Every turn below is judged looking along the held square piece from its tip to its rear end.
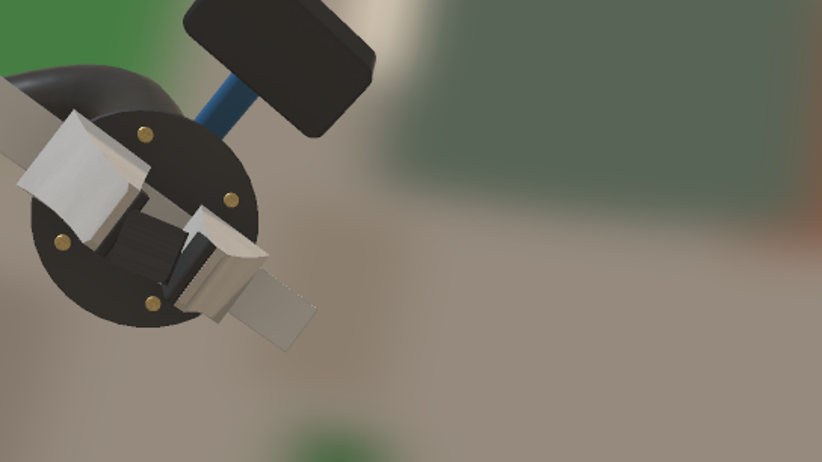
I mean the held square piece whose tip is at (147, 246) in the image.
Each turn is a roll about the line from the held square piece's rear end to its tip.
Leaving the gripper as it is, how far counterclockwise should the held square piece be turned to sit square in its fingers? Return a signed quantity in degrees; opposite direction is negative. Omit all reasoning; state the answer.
-14

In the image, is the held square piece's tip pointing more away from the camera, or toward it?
toward

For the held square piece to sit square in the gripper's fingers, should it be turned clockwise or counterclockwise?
clockwise
